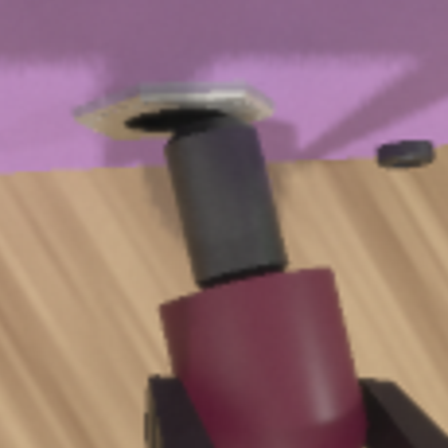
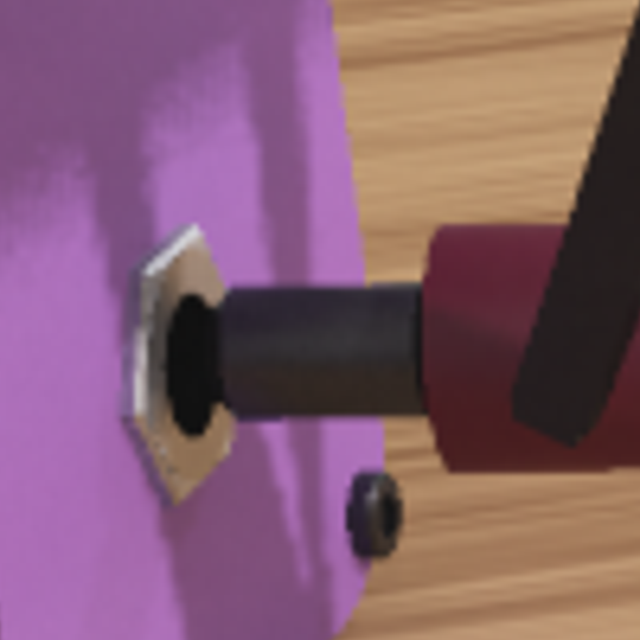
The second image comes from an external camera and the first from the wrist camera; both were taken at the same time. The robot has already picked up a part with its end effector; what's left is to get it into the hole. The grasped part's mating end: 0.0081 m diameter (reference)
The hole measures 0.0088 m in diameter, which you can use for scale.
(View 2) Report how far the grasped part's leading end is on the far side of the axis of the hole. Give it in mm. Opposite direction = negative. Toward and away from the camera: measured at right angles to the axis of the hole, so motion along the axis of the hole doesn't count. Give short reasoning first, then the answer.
View 2: leading end at (216, 353), hole at (192, 365)
View 1: leading end at (206, 125), hole at (175, 119)
Let g be the gap along the axis, d the offset away from view 2's camera, and s the offset downward in view 2
s ≈ -0.8 mm
In view 2 it looks 1.4 mm out along the axis: 0.93 g + 0.37 d = 1.4
In view 1 it looks 2.5 mm across the axis (right is positive): 0.84 d - 0.54 s = 2.5
Solving: g = 0.5 mm, d = 2.5 mm
=> 2.5

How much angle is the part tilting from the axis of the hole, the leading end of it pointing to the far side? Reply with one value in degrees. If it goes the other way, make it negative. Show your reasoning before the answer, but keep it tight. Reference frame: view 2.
If it were straight, the part would be seen about 68° from end-on
It's seen about 76° from end-on
Its tail end leans 76 - 68 = 8° to the far side, so its leading end points to the near side
=> -8

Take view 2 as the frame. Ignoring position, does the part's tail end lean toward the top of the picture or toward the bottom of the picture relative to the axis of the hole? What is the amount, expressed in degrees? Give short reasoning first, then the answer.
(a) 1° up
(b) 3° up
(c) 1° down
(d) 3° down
Leading end at (216, 353)
20 mm back along its center line: (548, 348)
If it were straight, that would be at (536, 363)
The difference has a component of 16.1 px toward the top of the picture
At about 16.8 px/mm, that's 16.1 / 16.8 = 1.0 mm
Its tail end leans asin(1.0 / 20) = 3° that way, so its leading end points toward the bottom of the picture
=> b

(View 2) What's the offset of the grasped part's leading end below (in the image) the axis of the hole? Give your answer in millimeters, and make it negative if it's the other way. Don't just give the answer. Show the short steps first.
Leading end at (216, 353), hole at (192, 365)
Gap along the axis ≈ 0.6 mm
Pushed straight in, it lands at (208, 353)
Its miss has a component of 12.7 px toward the top of the picture
Scale that way ≈ 16.78 px/mm
Offset = 12.7 / 16.78 = 0.8 mm
=> -0.8
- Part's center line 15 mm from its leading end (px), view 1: (247, 300)
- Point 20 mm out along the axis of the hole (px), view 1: (196, 358)
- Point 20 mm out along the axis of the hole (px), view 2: (512, 375)
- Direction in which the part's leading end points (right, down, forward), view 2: [-1.00, 0.02, 0.02]
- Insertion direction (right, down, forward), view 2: [-0.99, -0.05, 0.14]
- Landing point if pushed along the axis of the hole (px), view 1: (206, 119)

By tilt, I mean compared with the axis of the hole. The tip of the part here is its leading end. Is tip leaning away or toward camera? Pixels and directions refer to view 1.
toward

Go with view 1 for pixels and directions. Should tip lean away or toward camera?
away
